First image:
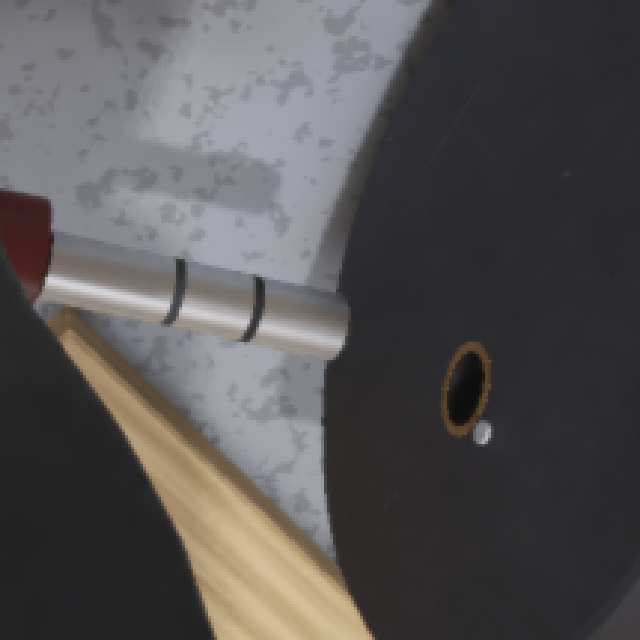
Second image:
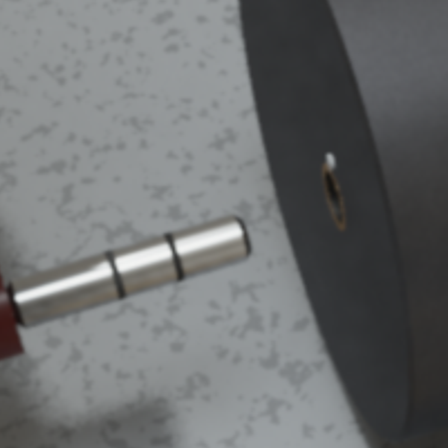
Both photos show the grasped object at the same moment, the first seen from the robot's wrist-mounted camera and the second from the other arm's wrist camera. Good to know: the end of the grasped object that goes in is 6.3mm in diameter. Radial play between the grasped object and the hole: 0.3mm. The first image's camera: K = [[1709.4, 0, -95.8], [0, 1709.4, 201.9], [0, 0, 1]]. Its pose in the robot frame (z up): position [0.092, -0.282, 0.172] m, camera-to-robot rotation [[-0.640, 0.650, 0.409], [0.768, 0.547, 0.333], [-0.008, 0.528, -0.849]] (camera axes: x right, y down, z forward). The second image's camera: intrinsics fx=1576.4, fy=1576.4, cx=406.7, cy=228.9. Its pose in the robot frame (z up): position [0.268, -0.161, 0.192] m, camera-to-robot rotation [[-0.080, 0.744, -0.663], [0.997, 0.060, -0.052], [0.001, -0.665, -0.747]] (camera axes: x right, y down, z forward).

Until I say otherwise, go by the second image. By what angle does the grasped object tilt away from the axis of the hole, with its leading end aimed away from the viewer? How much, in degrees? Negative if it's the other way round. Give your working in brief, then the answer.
If it were straight, the grasped object would be seen about 83° from end-on
It's seen about 82° from end-on
Its rear end leans 83 - 82 = 1° toward the viewer, so its leading end points away from the viewer
So: +1
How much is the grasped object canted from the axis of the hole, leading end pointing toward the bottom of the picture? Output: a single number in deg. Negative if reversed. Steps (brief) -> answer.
Leading end at (246, 235)
20 mm back along its center line: (91, 282)
If it were straight, that would be at (89, 276)
The difference has a component of 5.7 px toward the bottom of the picture
At about 8.13 px/mm, that's 5.7 / 8.13 = 0.7 mm
Its rear end leans asin(0.7 / 20) = 2° that way, so its leading end points toward the top of the picture
So: -2
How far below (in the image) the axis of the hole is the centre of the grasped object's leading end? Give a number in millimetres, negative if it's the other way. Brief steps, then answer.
Leading end at (246, 235), hole at (334, 197)
Gap along the axis ≈ 11.5 mm
Pushed straight in, it lands at (332, 212)
Its miss has a component of 14.2 px toward the bottom of the picture
Scale that way ≈ 7.9 px/mm
Offset = 14.2 / 7.9 = 1.8 mm
So: +1.8
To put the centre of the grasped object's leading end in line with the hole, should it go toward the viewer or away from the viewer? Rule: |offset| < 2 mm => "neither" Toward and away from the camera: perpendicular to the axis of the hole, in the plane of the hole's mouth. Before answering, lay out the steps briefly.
The second image: leading end at (246, 235), hole at (334, 197)
The first image: leading end at (344, 329), hole at (465, 388)
Let g be the gap along the axis, d the offset away from the second image's camera, and s the offset downward in the second image
s ≈ 1.8 mm
In the second image it looks 11.9 mm out along the axis: 0.98 g + 0.19 d = 11.9
In the first image it looks -2.8 mm across the axis (down is positive): -0.96 d + 0.27 s = -2.8
Solving: g = 11.5 mm, d = 3.4 mm
So: toward
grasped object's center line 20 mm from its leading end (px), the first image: (138, 284)
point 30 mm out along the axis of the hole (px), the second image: (98, 259)
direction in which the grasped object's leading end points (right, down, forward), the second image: [0.93, -0.29, 0.23]
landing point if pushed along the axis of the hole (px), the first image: (458, 356)
